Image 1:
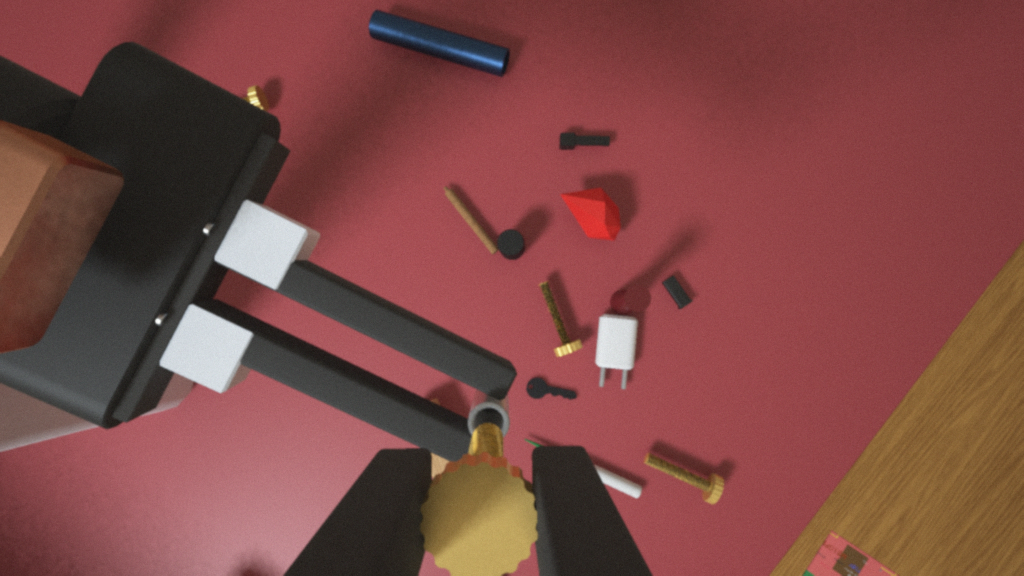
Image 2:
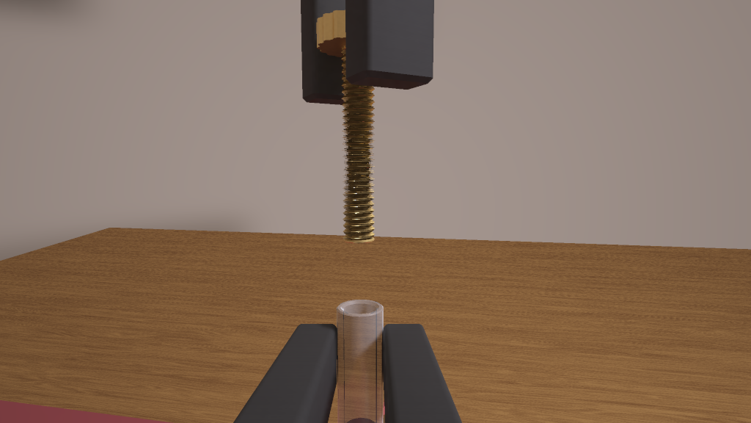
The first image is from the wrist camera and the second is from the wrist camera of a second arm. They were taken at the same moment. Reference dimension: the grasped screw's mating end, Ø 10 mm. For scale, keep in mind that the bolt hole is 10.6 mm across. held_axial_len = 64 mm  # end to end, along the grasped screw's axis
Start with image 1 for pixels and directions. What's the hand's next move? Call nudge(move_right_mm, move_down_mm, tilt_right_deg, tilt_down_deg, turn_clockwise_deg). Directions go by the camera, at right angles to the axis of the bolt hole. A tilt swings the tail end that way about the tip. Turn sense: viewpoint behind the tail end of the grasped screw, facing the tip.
nudge(-0.1, 0.2, 0, 0, 0)
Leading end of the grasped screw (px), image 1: (487, 438)
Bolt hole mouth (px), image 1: (488, 422)
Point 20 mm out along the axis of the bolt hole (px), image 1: (487, 437)
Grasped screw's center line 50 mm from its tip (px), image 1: (481, 496)
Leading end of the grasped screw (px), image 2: (358, 240)
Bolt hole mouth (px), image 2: (360, 306)
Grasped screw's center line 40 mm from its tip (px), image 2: (358, 108)
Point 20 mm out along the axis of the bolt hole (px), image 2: (359, 244)
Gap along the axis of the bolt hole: 21.1 mm
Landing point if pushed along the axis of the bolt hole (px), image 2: (359, 306)
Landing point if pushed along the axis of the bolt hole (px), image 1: (489, 422)
